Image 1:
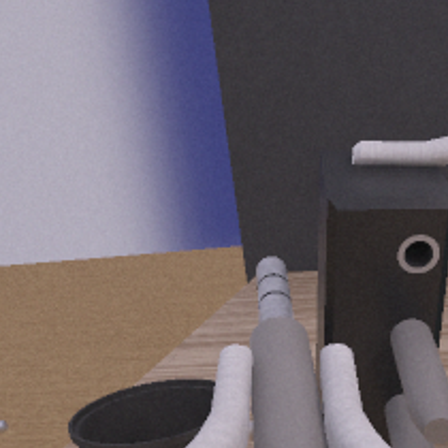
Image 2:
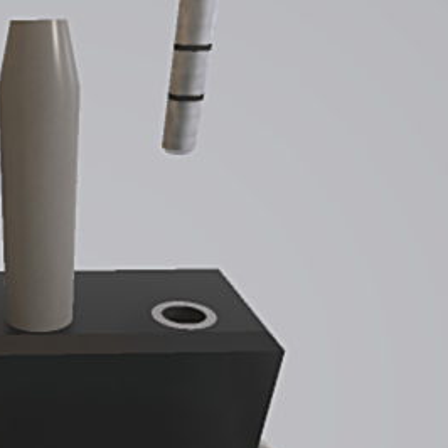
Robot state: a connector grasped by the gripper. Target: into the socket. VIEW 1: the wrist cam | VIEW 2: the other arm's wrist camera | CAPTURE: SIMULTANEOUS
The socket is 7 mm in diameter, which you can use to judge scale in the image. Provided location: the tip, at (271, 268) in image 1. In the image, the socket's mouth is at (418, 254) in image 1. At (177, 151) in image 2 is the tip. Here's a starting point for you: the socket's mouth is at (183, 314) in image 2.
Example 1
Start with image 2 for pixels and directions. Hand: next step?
Tilt the connector's rear end 3 degrees to the far side, pivoting on its tip. Shift the connector 4.8 mm right and 34.5 mm to the near side. Then slide it straight in.
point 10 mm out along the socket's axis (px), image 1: (426, 272)
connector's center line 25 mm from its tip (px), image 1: (277, 327)
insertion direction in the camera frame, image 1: [-0.02, -0.51, 0.86]
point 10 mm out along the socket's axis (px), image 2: (193, 252)
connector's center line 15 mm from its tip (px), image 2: (190, 59)
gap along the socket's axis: 17.5 mm
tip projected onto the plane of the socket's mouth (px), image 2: (166, 242)
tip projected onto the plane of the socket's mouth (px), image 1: (272, 236)
